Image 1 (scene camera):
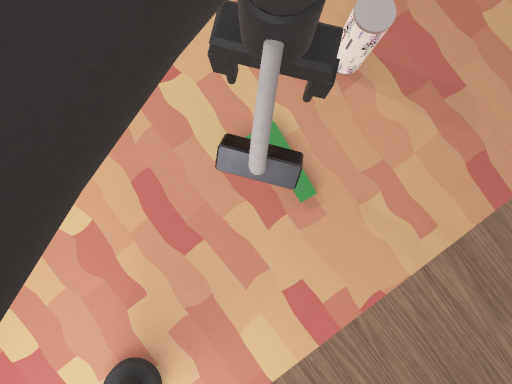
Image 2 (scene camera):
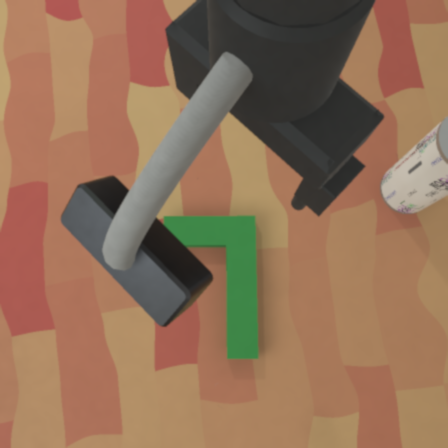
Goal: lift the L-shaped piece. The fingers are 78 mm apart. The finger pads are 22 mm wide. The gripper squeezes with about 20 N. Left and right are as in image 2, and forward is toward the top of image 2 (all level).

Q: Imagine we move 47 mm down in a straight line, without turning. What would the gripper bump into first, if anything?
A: Nothing
